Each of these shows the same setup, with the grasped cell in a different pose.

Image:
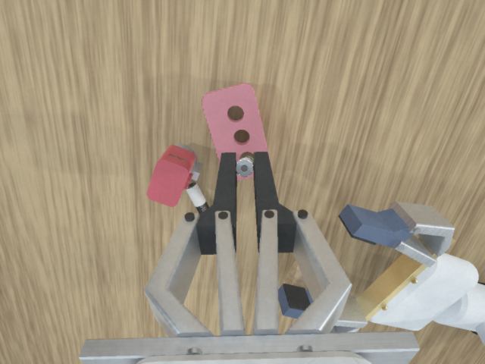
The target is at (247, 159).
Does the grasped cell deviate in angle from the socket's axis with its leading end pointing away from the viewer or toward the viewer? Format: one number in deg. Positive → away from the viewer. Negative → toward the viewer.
18.7

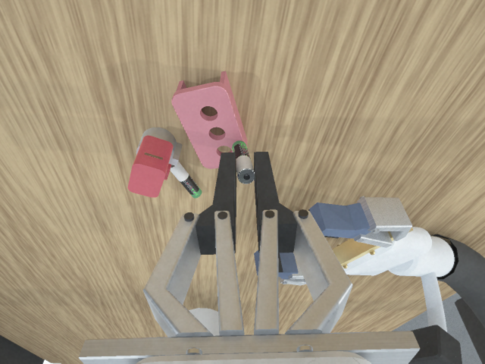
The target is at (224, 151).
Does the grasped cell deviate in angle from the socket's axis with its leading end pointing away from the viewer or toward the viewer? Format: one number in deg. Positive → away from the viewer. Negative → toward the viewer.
19.5

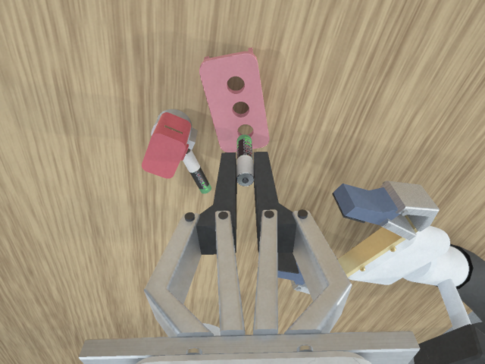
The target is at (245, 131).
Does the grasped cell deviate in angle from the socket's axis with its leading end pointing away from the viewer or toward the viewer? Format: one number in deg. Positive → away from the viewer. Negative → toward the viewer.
0.0

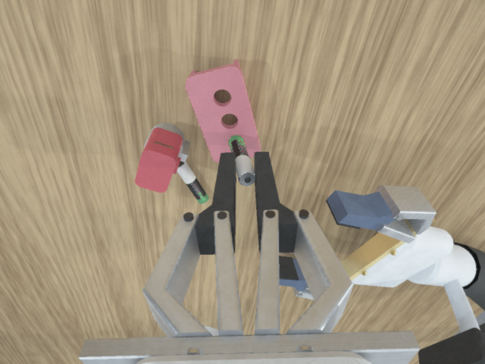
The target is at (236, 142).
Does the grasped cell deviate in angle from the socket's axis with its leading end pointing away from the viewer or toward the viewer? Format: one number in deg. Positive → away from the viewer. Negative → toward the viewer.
0.9

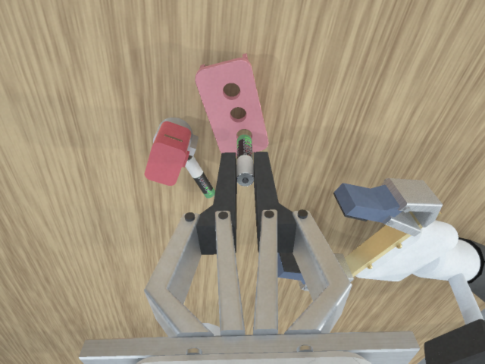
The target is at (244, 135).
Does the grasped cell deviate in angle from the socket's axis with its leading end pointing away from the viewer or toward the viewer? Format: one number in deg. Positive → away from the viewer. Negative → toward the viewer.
0.0

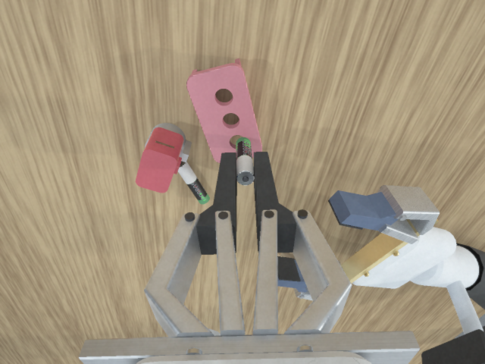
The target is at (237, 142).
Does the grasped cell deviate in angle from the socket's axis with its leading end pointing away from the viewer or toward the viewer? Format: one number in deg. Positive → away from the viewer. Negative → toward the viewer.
4.0

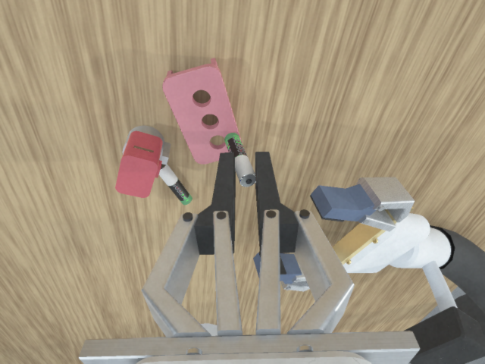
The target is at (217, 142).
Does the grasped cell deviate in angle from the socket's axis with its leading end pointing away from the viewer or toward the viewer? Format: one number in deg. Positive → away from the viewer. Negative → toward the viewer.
-3.2

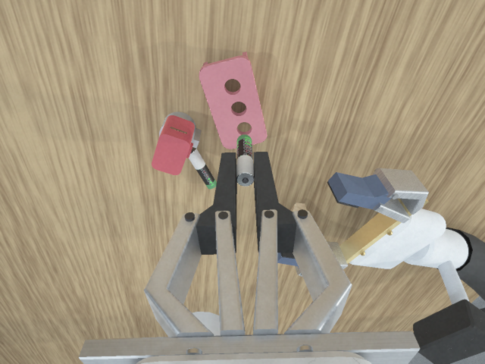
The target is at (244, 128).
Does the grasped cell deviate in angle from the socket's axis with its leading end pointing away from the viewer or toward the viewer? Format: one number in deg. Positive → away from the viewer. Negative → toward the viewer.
0.0
